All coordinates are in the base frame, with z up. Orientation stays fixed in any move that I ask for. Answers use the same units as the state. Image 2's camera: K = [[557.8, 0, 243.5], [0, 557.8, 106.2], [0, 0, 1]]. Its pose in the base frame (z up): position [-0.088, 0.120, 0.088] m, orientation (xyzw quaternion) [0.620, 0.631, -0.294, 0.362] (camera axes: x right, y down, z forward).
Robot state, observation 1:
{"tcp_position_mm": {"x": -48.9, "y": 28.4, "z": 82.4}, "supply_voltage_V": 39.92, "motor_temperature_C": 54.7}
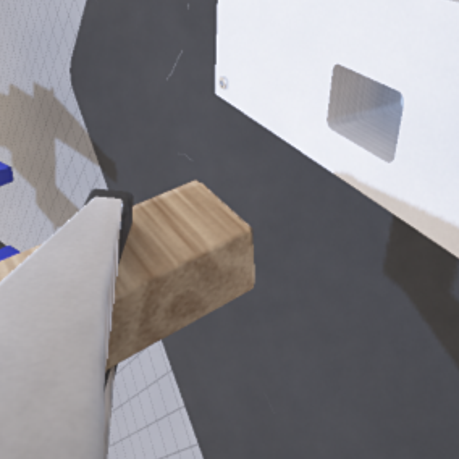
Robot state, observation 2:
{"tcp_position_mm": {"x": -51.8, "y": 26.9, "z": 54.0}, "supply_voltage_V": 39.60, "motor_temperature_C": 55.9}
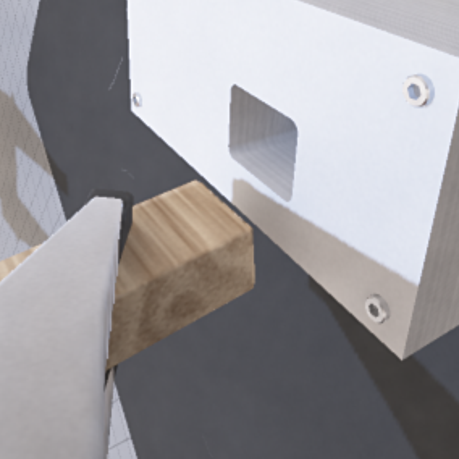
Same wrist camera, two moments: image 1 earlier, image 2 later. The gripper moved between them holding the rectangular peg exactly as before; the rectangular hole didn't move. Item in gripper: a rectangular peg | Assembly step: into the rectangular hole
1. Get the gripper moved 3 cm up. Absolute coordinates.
{"x": -51.8, "y": 26.9, "z": 84.0}

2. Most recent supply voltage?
39.60 V
